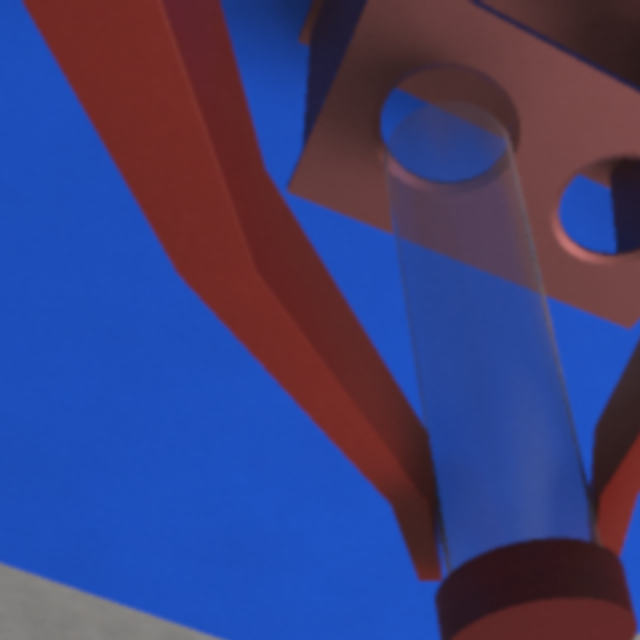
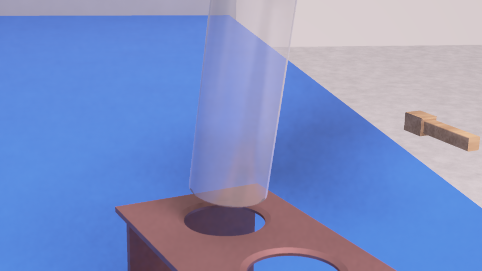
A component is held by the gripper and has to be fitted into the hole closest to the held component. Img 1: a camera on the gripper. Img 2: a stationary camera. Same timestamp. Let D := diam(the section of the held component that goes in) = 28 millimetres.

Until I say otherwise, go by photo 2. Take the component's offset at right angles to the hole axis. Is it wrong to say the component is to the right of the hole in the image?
No
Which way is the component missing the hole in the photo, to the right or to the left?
It's missing it to the right.
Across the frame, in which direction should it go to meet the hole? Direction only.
left
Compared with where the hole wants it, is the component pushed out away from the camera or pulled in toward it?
Pushed out
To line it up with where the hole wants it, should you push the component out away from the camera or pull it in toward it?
Pull in
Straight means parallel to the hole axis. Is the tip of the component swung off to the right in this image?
No.
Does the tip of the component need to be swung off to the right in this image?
Yes.
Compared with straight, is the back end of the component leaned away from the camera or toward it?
Toward the camera
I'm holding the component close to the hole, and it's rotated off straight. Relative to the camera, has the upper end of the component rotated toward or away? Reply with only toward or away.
toward
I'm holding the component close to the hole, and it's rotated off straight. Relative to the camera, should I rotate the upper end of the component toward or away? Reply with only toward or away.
away
